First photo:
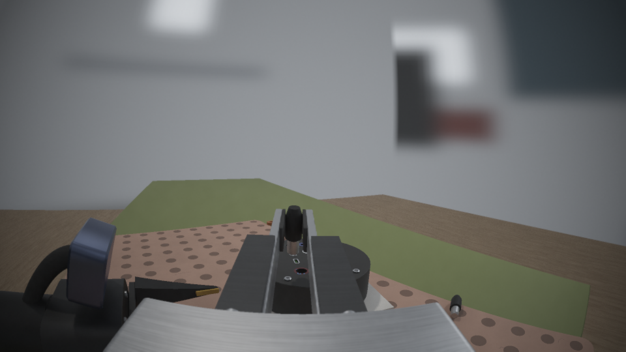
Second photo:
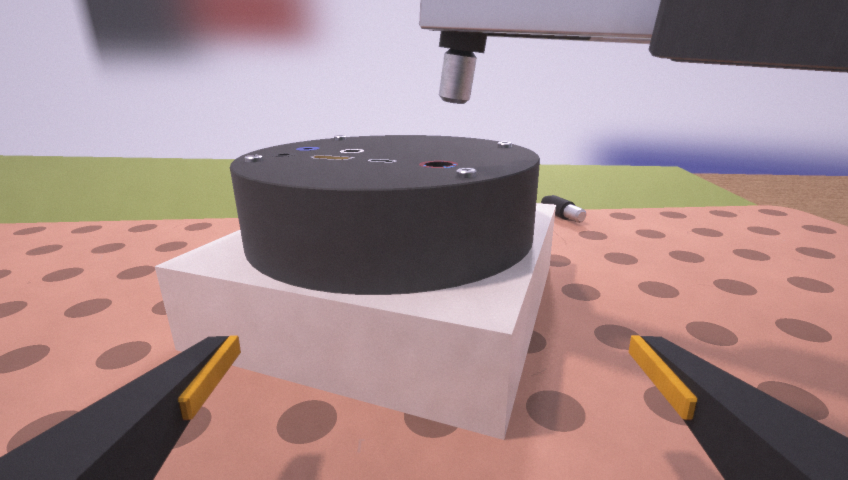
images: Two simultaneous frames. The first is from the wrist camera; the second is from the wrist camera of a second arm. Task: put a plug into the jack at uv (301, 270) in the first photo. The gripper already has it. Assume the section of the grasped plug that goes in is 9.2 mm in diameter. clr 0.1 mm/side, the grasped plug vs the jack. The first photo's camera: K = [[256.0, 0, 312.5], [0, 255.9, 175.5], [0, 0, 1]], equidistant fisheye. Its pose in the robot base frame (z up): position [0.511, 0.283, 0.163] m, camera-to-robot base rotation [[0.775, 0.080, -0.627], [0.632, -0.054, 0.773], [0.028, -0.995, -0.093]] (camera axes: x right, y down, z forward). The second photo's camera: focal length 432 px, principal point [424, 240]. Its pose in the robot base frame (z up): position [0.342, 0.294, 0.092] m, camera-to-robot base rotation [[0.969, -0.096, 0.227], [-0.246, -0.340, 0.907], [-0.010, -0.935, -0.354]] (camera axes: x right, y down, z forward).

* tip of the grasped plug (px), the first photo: [293, 253]
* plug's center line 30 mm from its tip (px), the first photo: [294, 218]
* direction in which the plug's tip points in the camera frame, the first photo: [-0.05, 0.97, 0.24]
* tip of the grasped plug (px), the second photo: [453, 102]
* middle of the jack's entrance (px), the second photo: [438, 164]
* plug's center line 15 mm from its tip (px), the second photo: [462, 46]
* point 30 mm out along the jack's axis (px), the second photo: [438, 67]
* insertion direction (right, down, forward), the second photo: [0.01, 0.94, 0.35]
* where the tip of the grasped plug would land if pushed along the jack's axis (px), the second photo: [452, 170]
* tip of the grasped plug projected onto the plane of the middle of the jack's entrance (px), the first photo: [292, 275]
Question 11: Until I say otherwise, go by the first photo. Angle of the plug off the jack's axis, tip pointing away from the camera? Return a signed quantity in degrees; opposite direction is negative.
9
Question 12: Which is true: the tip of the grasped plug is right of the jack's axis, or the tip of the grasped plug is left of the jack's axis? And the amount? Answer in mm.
left, 7.1 mm
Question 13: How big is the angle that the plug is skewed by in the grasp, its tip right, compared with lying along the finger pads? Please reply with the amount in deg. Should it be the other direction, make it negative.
-1
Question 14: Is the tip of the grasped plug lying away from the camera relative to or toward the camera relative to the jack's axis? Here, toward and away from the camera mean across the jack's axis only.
toward
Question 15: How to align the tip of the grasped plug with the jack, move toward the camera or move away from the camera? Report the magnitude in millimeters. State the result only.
away, 9.4 mm
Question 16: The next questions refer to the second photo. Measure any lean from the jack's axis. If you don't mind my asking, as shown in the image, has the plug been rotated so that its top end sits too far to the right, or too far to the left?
Its top end sits 8° too far to the right.
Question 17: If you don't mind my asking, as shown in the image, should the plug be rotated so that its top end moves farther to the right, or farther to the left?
Its top end should move 8° farther to the left.
